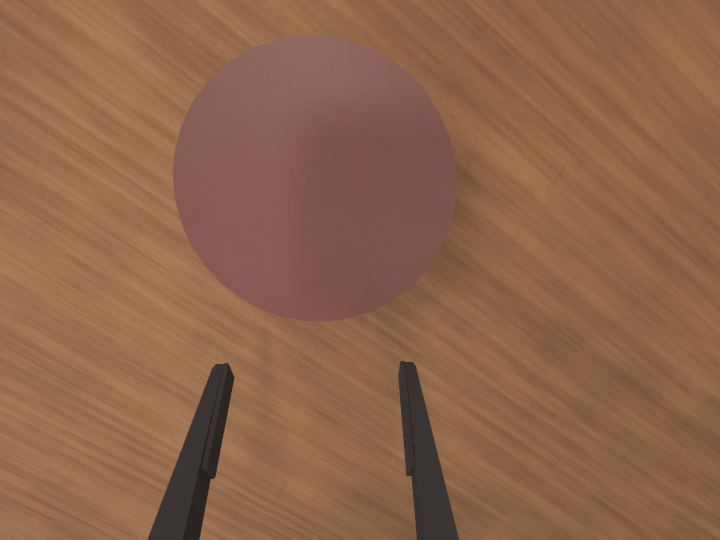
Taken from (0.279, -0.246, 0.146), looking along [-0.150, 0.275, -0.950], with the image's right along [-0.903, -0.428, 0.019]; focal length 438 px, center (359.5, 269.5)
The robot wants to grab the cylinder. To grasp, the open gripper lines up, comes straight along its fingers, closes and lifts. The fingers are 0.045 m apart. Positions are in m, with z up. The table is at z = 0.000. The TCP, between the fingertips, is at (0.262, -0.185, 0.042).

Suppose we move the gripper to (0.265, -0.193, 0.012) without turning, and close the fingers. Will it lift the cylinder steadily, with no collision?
No.

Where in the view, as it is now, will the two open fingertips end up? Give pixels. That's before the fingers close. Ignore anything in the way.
(254, 298) and (391, 297)

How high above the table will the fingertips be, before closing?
0.012 m

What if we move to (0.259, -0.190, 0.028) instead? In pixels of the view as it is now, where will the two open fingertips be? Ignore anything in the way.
(257, 335) and (409, 333)
